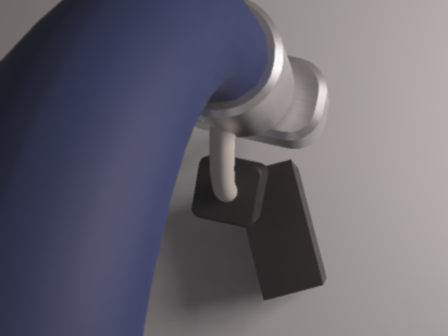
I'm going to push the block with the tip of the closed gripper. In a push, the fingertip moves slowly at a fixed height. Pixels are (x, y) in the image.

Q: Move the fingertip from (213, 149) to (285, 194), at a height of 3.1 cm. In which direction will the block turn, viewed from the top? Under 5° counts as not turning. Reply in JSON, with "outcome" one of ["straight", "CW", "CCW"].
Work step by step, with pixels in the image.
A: In the image, it goes mostly right.
The center of mass is at (282, 229).
The push's line passes above the center of mass.
Pushing right, above the center of mass, turns it clockwise.
Answer: {"outcome": "CW"}
